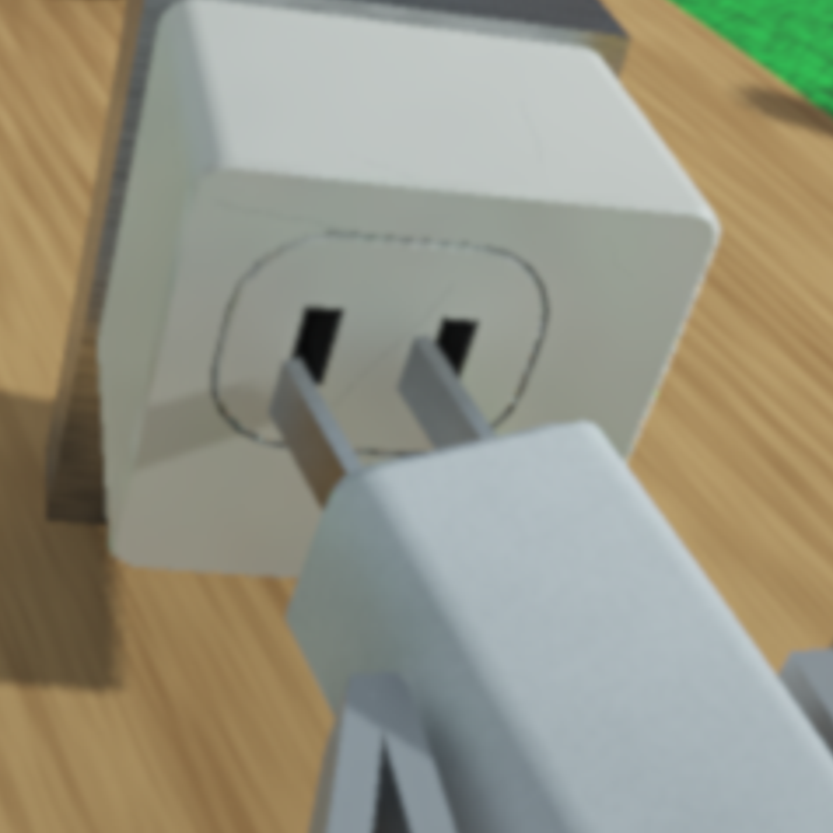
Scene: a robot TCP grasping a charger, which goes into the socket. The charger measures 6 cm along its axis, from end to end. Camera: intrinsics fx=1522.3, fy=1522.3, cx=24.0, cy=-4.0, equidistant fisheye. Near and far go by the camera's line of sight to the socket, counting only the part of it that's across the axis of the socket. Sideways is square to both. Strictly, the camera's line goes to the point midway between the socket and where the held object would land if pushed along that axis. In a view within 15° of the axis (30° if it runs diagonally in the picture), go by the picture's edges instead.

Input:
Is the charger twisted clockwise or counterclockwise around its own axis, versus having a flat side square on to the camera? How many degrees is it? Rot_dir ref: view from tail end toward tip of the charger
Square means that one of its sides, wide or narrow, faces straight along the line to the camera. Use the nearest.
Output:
34.1° clockwise

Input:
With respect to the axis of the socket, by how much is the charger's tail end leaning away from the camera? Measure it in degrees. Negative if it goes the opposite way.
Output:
14.0

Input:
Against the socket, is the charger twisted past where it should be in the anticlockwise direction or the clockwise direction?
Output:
anticlockwise

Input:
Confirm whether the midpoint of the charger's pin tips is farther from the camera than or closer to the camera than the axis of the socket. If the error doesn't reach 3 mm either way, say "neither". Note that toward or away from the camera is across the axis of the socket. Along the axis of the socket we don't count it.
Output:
neither

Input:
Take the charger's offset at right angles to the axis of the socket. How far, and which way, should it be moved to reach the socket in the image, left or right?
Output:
3.4 mm right
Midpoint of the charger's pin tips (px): [347, 370]
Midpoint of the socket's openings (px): [382, 351]
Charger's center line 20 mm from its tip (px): [452, 542]
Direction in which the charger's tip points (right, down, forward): [-0.27, -0.51, 0.81]
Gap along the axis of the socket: 3.4 mm
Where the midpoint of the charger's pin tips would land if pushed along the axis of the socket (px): [340, 347]
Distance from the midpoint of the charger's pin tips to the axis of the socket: 3.9 mm
